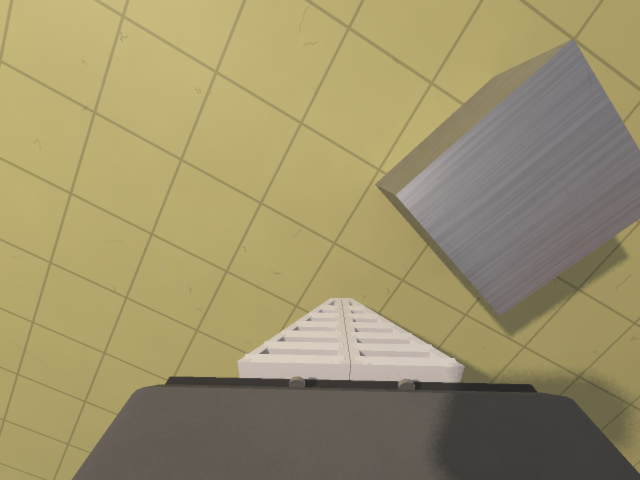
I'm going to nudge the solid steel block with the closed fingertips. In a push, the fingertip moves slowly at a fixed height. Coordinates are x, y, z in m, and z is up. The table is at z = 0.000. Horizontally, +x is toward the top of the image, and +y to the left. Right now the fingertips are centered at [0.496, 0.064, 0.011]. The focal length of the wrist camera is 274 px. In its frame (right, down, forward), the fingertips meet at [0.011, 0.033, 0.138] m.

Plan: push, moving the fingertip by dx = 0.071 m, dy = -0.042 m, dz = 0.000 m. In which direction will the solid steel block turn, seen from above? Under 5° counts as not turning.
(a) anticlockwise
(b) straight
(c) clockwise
c

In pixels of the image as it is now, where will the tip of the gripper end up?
[443, 159]

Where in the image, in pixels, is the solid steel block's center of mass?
[496, 190]

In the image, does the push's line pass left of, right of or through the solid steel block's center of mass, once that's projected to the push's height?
Left of it
